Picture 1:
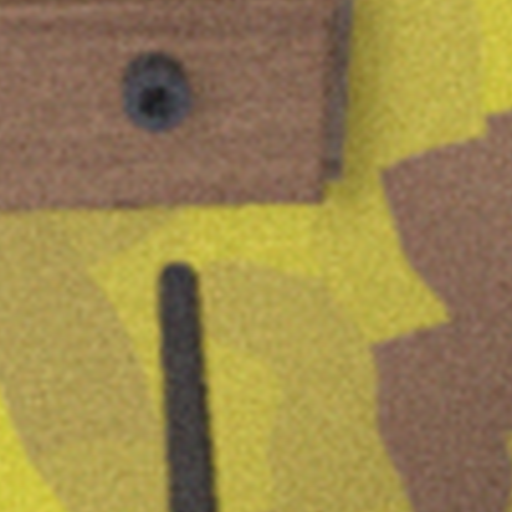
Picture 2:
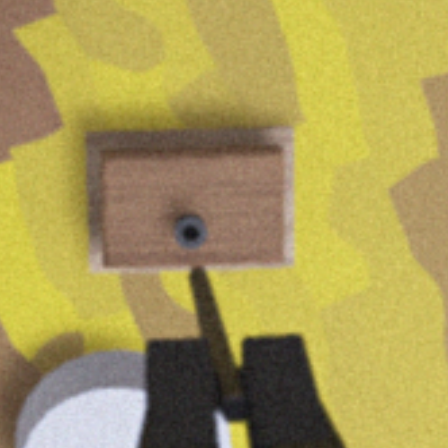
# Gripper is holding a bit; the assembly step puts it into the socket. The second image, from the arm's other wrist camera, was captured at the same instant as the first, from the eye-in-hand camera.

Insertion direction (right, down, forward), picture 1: [-0.03, -0.52, 0.86]
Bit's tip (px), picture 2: (197, 274)
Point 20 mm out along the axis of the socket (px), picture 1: (165, 182)
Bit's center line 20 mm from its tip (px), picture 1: (185, 386)
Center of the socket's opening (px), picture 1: (157, 102)
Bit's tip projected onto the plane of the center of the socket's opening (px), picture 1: (157, 95)
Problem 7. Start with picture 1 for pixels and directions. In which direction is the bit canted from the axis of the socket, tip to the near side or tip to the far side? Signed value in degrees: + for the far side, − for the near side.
0
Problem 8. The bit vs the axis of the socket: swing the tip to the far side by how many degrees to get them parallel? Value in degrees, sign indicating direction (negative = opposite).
0
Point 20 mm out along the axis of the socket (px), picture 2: (194, 249)
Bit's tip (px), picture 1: (176, 274)
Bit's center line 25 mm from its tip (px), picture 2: (205, 304)
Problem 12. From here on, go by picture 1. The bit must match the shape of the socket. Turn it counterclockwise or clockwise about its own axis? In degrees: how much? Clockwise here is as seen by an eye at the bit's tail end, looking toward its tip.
Hard to tell from this view: probably between 16 deg clockwise and 20 deg counterclockwise. I'd look again from closer, or from another side.
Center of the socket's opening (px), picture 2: (190, 233)
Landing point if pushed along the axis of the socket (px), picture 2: (190, 237)
